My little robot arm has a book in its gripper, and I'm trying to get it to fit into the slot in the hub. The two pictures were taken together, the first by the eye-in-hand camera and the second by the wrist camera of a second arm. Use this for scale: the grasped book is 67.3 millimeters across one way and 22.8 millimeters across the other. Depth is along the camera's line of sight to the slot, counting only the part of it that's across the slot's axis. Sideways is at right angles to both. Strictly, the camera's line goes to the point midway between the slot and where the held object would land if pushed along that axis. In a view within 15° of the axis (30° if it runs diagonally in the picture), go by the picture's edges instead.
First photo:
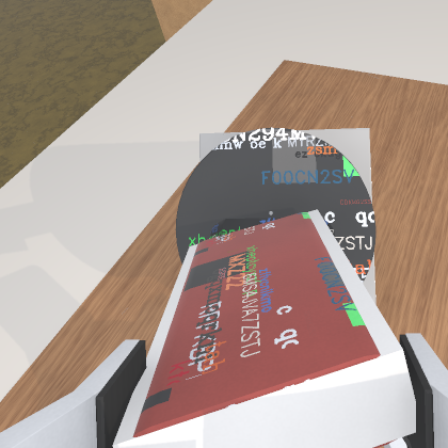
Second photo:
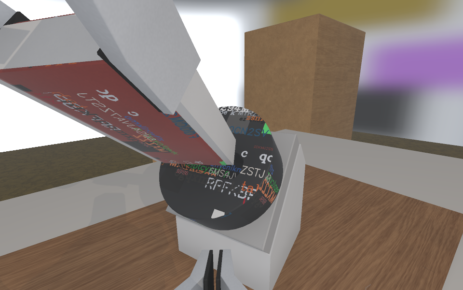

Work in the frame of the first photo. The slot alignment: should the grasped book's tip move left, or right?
Right
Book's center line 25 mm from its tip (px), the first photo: x=260, y=267

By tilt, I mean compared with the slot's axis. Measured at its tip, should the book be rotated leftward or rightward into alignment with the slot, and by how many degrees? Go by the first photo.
Rightward, 14°

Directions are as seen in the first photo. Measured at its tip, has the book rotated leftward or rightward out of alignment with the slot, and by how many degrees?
Leftward, 14°

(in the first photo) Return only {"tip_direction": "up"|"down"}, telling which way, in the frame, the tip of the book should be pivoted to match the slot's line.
{"tip_direction": "down"}

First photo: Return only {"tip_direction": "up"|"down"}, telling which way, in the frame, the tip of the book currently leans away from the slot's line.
{"tip_direction": "up"}
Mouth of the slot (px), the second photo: x=207, y=160
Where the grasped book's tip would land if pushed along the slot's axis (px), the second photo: x=204, y=159
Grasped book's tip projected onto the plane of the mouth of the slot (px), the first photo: x=265, y=240
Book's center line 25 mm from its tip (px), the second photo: x=182, y=140
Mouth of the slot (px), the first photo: x=271, y=240

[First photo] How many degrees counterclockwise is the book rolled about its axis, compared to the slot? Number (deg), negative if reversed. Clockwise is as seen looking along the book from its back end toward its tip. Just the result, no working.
13

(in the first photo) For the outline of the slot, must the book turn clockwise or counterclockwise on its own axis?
Clockwise
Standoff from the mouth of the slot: 0.016 m
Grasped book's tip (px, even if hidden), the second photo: x=195, y=151
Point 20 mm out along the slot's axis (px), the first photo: x=264, y=249
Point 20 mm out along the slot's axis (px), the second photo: x=195, y=149

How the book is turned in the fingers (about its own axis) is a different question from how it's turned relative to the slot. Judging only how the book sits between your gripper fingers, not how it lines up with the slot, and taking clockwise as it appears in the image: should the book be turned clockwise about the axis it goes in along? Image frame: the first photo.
Yes

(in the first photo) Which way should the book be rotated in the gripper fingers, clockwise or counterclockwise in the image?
Clockwise
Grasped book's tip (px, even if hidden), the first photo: x=258, y=247

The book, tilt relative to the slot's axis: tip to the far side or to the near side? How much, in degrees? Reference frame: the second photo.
Far side, 16 degrees

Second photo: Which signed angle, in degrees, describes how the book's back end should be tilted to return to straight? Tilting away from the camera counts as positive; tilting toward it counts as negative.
+16°

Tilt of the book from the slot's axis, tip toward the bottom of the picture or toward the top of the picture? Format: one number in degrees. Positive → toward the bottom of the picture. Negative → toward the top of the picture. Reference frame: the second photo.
-2

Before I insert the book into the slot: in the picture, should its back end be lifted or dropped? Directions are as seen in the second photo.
Lifted
